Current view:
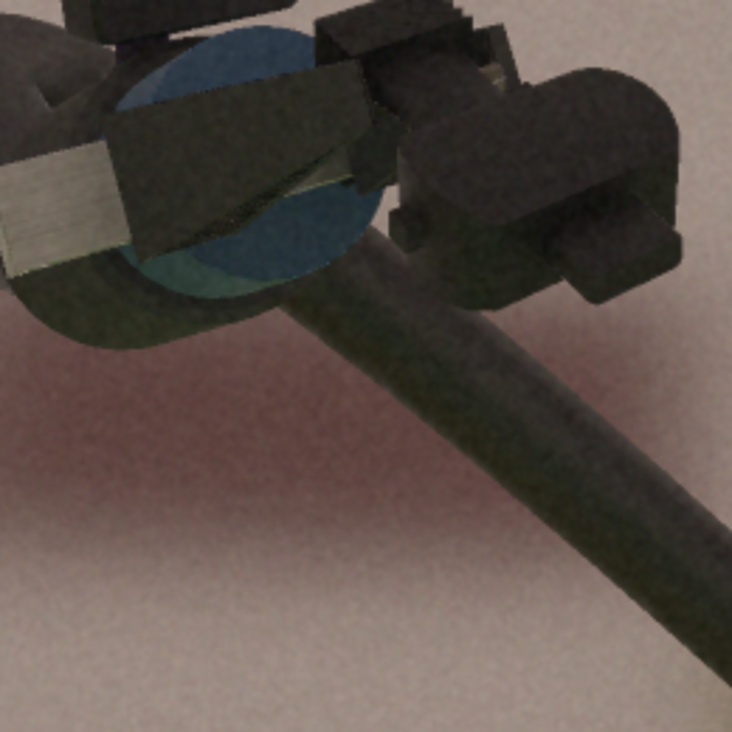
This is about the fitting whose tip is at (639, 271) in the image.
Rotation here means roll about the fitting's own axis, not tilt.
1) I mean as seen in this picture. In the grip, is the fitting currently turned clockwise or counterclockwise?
counterclockwise
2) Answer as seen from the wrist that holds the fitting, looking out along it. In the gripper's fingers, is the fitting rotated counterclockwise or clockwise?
clockwise
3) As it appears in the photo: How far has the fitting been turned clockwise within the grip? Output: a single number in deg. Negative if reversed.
-6
